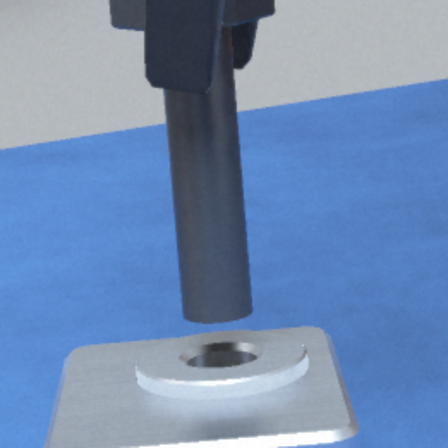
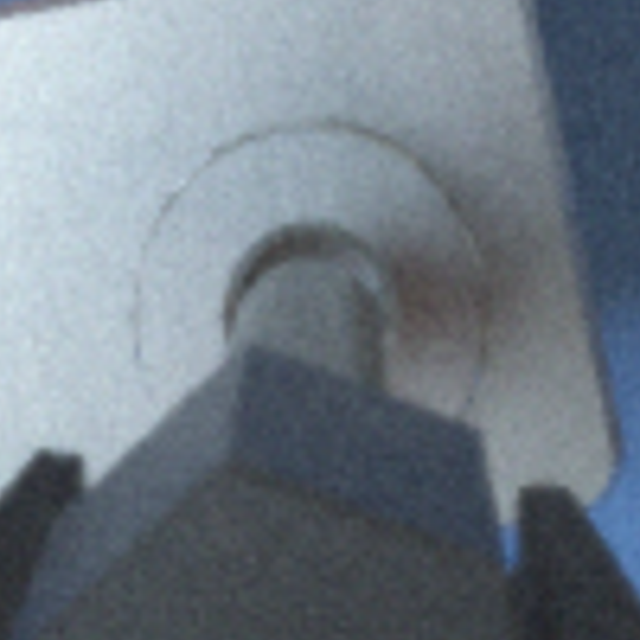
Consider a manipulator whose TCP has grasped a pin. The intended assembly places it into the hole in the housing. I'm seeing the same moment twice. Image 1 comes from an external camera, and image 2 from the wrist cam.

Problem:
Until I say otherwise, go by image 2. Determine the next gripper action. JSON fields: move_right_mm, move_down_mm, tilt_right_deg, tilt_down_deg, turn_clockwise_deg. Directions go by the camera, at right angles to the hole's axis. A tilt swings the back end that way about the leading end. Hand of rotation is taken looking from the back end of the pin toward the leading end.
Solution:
{"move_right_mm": 0.0, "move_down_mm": 0.0, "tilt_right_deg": 0, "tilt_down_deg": 0, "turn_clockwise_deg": 0}

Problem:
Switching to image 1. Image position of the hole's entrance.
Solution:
[221, 354]

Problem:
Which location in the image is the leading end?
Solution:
[217, 313]

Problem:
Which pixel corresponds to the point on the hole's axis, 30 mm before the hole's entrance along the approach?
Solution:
[205, 169]

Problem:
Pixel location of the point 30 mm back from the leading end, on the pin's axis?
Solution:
[202, 126]

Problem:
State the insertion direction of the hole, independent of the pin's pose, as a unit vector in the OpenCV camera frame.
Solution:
[0.08, 0.98, 0.17]

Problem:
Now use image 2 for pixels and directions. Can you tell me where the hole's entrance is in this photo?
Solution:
[310, 315]

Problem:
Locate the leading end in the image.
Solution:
[308, 341]

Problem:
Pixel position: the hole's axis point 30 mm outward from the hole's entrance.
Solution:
[302, 449]

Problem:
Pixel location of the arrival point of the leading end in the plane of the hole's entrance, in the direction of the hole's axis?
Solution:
[310, 315]

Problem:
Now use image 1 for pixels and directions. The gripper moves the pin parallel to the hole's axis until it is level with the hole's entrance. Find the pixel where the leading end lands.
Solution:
[221, 354]
